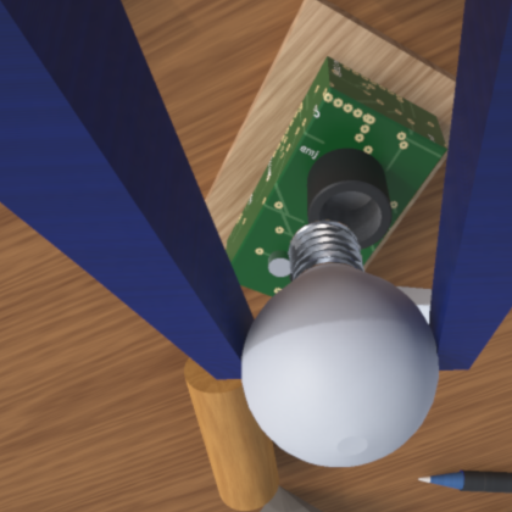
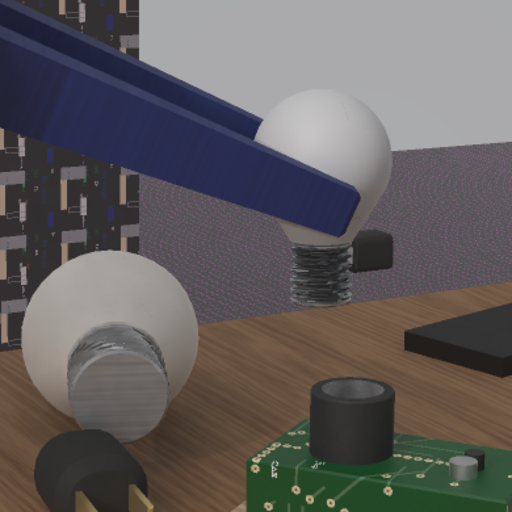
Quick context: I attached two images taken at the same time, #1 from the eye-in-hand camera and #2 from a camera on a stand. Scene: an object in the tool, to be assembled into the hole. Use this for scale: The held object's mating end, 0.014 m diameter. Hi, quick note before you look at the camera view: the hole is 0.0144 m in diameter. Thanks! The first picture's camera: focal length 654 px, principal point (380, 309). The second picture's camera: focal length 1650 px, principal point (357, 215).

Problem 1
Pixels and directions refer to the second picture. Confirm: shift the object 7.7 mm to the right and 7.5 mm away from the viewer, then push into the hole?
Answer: Not yet. Swing the object's back end 3.1° toward the viewer, pivoting on its leading end. Then make that move, and slide it straight in.
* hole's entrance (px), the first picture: (350, 218)
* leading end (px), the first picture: (323, 247)
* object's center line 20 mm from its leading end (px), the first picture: (333, 316)
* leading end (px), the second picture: (320, 302)
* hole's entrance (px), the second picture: (352, 389)
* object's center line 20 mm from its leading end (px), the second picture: (321, 213)
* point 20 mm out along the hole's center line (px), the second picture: (354, 305)
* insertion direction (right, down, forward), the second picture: [-0.03, 0.98, 0.20]
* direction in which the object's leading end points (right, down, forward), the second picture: [-0.01, 0.99, 0.15]
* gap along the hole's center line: 22.5 mm
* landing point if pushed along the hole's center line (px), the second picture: (318, 398)
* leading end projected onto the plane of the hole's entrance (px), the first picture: (320, 186)
